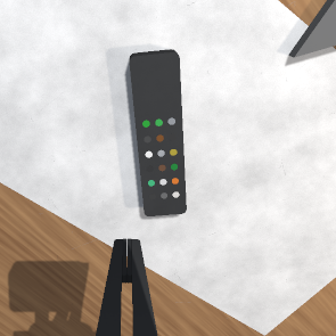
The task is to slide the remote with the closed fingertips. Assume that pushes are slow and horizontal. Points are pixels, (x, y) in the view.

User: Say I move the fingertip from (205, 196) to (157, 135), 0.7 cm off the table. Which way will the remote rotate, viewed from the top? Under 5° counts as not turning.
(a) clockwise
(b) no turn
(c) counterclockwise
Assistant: a
